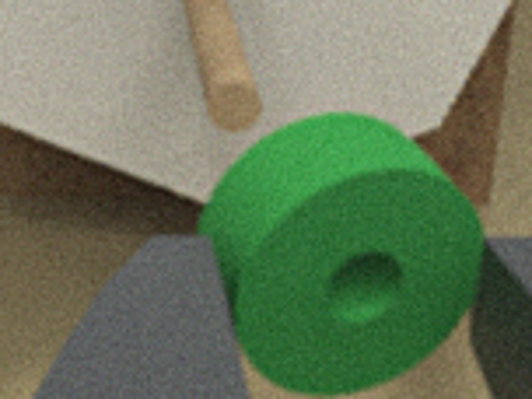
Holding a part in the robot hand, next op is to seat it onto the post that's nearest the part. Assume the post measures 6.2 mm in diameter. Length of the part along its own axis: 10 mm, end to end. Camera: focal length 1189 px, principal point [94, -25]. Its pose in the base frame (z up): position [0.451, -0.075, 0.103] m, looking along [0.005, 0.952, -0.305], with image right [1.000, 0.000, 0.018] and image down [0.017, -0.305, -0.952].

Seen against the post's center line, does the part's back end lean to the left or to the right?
right
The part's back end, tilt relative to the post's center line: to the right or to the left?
right
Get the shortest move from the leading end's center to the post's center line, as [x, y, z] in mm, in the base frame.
[-4.6, 0.0, 0.1]
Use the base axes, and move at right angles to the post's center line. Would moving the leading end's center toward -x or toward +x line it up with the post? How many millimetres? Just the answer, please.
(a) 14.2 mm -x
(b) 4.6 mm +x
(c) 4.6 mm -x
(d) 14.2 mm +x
c
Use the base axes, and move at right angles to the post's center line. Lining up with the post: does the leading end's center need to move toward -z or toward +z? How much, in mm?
+z, 0.1 mm
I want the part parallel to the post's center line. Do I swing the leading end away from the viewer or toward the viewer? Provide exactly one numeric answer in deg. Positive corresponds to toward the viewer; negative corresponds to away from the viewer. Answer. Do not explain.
-10
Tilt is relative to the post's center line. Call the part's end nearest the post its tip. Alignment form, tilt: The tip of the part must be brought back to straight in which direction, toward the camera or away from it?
The tip must be brought back 10° away from the camera.
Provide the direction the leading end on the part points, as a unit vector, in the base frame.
[-0.26, 0.96, 0.09]
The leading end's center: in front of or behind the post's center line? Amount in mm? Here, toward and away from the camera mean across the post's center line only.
behind, 1.6 mm
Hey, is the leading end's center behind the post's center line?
yes
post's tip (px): [234, 107]
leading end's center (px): [314, 221]
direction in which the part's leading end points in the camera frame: [-0.26, -0.38, 0.89]
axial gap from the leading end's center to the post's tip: 25.7 mm
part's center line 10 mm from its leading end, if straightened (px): [335, 280]
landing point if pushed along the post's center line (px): [274, 109]
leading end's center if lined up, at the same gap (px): [265, 220]
